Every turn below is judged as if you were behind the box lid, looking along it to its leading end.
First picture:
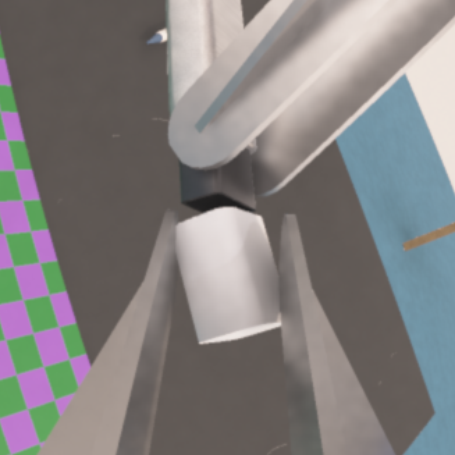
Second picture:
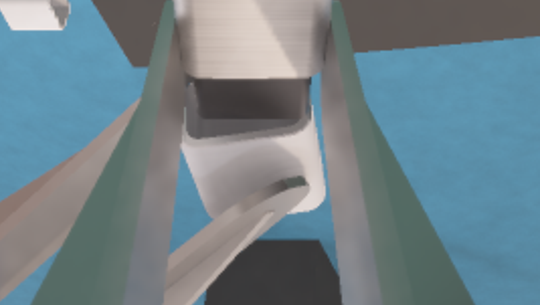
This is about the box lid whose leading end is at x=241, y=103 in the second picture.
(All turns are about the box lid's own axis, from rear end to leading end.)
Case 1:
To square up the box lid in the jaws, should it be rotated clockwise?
yes
